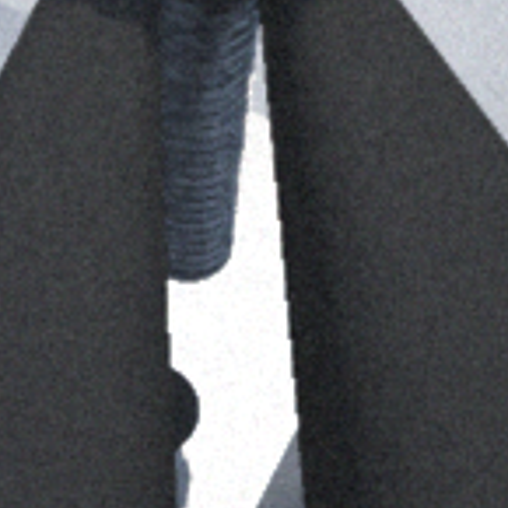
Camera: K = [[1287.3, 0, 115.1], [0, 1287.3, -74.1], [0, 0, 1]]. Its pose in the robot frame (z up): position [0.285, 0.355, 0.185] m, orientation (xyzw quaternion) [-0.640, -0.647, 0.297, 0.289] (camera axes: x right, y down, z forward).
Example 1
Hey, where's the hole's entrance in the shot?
(149, 407)
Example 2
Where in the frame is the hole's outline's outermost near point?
(147, 457)
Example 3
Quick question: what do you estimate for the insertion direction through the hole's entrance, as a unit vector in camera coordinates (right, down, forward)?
[0.01, 0.75, 0.66]
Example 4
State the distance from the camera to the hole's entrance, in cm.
15.2 cm
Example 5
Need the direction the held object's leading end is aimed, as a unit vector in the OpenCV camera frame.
[0.00, 0.74, 0.68]
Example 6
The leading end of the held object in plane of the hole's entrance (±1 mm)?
No
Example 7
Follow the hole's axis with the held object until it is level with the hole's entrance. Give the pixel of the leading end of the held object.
(179, 366)
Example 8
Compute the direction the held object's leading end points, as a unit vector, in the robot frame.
[-0.03, -0.01, -1.00]
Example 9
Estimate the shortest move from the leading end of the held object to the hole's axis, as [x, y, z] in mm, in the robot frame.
[5.0, -3.5, 0.0]
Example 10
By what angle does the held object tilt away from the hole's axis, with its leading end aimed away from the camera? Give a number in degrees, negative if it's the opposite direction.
1
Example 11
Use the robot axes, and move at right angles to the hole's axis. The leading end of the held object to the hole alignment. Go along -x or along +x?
+x
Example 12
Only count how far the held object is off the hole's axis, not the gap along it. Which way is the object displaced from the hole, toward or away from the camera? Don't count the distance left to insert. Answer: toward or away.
away
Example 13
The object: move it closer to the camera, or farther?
Closer
